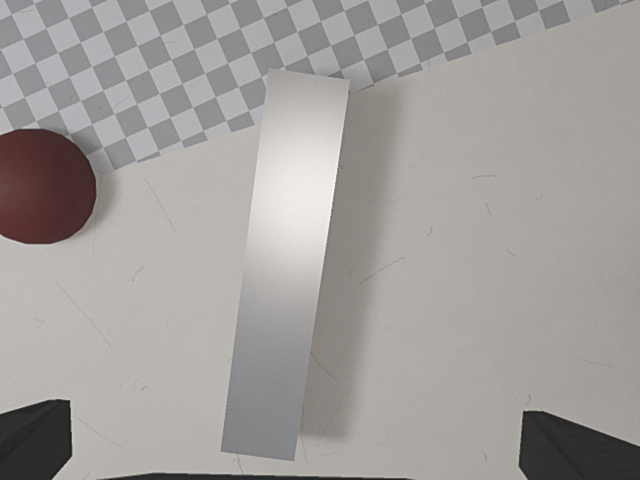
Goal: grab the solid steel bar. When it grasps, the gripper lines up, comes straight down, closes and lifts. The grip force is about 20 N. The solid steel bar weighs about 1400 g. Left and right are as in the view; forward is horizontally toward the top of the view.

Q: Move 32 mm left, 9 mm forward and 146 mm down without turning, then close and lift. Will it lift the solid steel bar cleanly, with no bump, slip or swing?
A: Yes

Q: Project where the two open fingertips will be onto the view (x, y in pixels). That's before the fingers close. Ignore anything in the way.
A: [148, 266] and [344, 271]

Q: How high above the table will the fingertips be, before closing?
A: 12 mm

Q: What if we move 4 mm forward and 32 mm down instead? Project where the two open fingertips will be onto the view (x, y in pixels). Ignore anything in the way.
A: [126, 358] and [475, 367]

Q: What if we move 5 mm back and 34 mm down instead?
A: [130, 383] and [472, 391]

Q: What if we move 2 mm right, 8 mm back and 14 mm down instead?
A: [110, 427] and [503, 436]

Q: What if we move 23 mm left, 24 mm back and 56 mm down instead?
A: [90, 412] and [383, 419]

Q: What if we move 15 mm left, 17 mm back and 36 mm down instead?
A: [83, 422] and [417, 430]

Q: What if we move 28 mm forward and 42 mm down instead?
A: [134, 269] and [469, 277]
